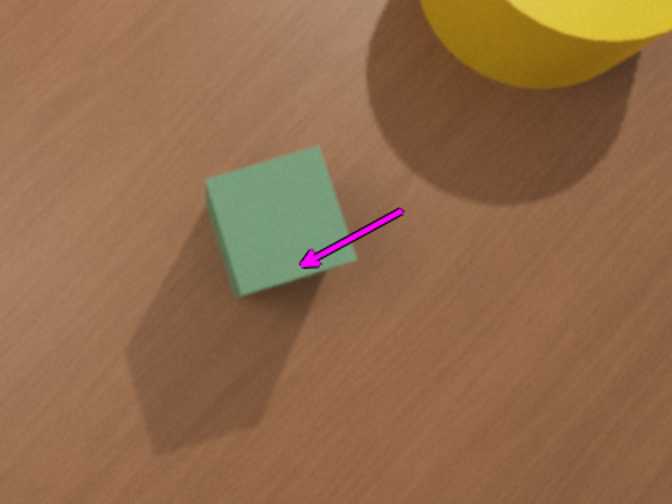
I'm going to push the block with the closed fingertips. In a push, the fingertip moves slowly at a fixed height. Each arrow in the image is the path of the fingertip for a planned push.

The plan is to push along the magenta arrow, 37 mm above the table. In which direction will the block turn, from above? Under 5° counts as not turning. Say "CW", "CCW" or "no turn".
CW
